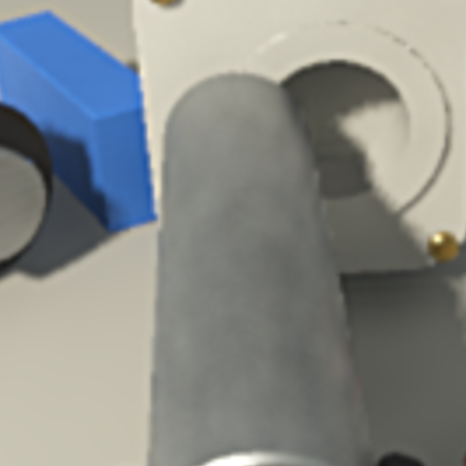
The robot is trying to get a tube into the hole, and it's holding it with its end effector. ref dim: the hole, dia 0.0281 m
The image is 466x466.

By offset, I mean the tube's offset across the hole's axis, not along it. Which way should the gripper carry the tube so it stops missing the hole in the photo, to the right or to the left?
It should carry it to the right.
